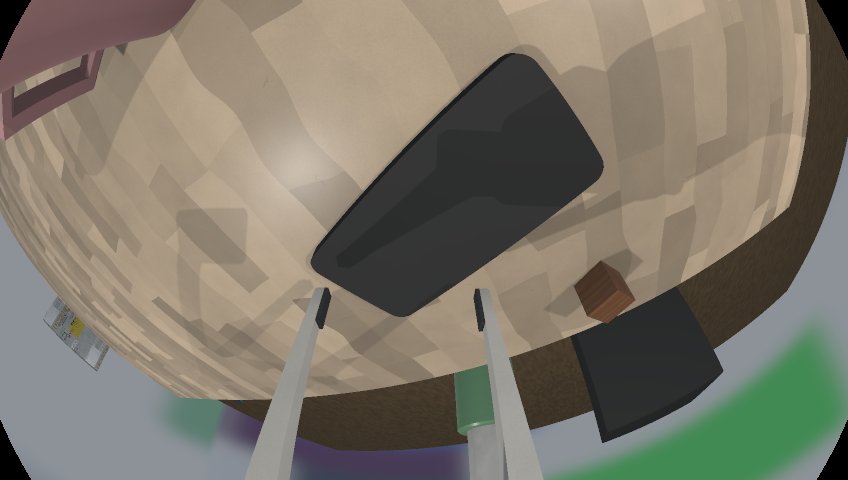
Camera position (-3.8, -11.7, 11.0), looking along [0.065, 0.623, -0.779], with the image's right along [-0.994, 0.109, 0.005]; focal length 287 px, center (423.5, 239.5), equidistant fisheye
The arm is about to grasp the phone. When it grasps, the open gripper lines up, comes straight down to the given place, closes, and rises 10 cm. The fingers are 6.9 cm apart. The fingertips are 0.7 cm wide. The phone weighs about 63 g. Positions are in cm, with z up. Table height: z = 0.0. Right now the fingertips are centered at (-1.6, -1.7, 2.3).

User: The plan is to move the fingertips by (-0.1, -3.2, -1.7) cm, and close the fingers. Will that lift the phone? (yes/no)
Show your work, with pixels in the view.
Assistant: Open fingertips: (319, 217) and (471, 216)
Their height above the table: 0.6 cm
Way in: a finger hits the phone at (472, 225).
Answer: no

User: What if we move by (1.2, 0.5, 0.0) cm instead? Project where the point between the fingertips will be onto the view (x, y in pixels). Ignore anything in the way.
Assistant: (379, 301)
